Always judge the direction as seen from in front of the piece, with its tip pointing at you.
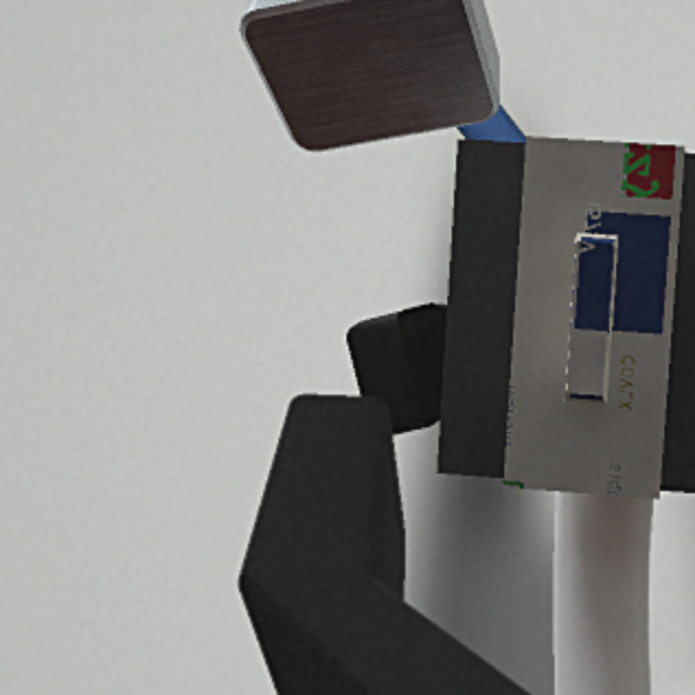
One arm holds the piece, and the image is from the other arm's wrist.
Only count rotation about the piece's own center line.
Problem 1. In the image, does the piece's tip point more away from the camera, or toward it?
toward
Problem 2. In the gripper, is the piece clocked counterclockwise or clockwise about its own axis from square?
clockwise
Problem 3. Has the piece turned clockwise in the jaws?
yes
